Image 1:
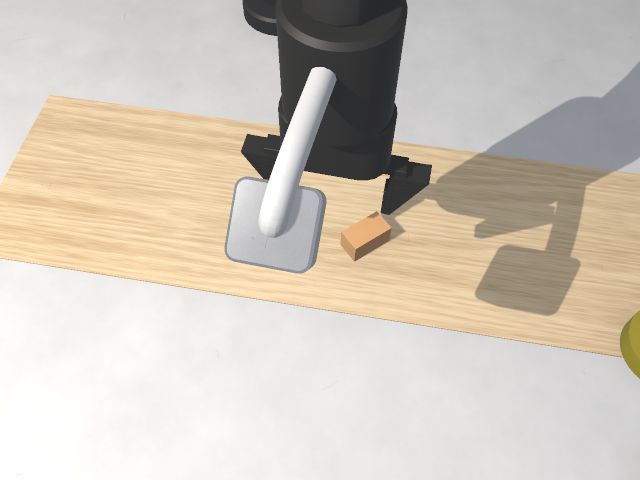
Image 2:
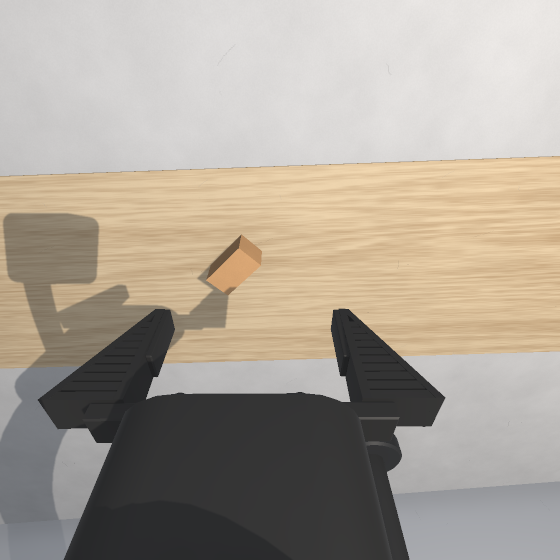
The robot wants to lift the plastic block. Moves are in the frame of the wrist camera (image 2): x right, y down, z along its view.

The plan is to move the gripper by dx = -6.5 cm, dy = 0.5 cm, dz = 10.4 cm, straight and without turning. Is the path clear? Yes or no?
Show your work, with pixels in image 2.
Path of the gripper's tip: [252, 319] to [178, 309]
Height above the table: 12.6 cm to 4.3 cm
Nothing is in the way.
Answer: Yes
